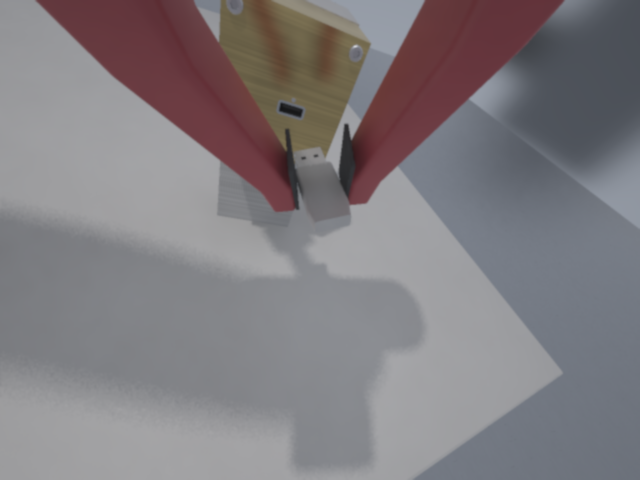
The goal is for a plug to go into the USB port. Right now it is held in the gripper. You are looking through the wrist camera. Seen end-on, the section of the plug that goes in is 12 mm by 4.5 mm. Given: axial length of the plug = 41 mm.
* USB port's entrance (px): (291, 110)
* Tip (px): (307, 153)
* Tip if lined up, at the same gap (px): (292, 151)
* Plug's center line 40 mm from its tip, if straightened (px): (313, 217)
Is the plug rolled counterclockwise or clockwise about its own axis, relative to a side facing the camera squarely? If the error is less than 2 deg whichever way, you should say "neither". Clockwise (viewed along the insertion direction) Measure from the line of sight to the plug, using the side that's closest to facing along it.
Clockwise
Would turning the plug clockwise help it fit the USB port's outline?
Yes.
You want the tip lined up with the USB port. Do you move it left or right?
Left
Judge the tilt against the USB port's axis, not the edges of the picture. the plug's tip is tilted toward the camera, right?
yes
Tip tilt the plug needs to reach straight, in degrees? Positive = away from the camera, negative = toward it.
+5°
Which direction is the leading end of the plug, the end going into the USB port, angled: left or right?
left
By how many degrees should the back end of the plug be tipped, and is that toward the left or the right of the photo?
9°, toward the left.
